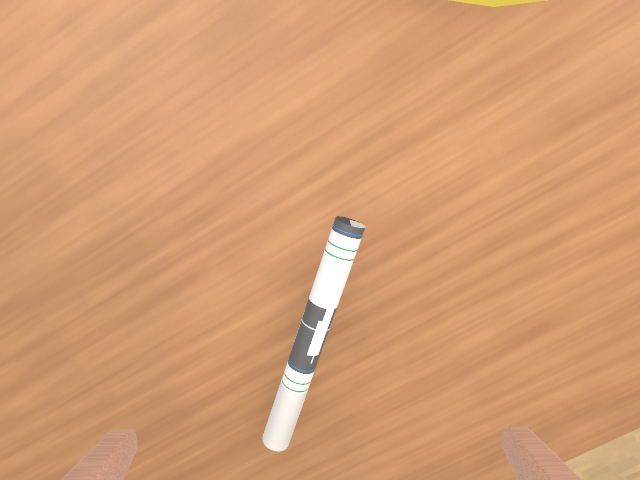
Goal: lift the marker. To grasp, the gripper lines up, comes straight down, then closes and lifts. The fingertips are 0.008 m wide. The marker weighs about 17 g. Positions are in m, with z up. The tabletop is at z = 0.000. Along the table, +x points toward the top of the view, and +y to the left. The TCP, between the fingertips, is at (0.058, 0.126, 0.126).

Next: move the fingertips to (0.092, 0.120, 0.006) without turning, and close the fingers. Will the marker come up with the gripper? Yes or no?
No

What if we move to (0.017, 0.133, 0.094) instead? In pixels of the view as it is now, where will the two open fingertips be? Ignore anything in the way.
(165, 470) and (433, 468)

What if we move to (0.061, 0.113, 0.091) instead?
(213, 358) and (498, 356)
